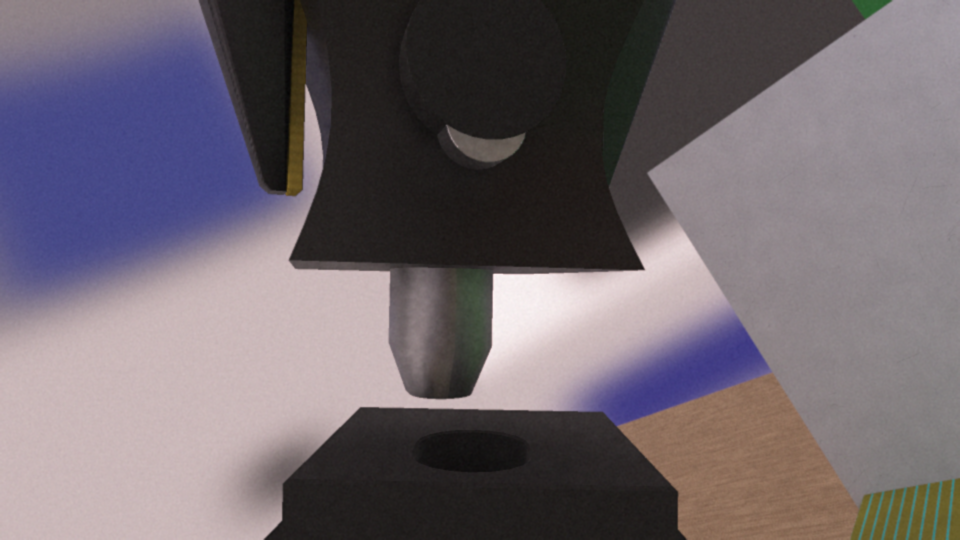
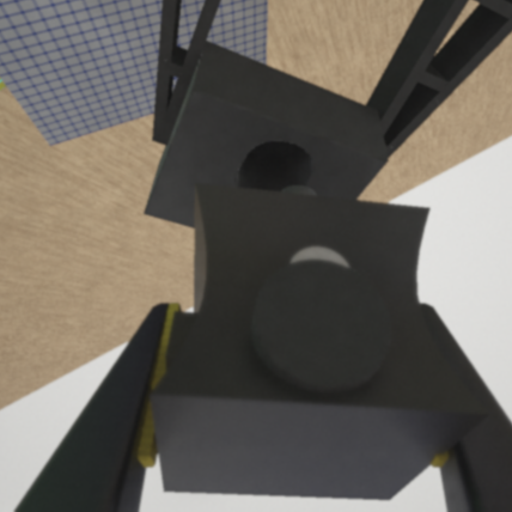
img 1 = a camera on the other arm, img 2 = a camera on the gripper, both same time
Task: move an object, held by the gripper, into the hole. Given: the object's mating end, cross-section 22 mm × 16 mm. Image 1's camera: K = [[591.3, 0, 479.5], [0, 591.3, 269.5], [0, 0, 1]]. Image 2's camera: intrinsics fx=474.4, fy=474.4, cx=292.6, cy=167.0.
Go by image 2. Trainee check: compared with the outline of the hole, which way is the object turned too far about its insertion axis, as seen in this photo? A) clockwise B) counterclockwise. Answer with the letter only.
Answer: B

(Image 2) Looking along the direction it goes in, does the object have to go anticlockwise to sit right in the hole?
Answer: No

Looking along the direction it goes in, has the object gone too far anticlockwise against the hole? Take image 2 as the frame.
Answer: Yes

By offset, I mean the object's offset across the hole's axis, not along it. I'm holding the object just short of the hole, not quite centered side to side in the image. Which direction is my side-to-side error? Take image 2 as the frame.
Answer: Rightward.

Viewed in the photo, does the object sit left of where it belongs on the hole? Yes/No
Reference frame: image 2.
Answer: No

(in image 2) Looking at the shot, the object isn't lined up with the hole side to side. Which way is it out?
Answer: Right

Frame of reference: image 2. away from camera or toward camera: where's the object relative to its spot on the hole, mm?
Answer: away from camera, 0.7 mm

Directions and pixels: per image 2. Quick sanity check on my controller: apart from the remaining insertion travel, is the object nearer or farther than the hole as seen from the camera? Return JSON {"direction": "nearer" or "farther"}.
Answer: {"direction": "farther"}

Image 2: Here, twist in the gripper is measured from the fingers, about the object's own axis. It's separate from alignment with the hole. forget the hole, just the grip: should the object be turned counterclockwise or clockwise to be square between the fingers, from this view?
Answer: counterclockwise
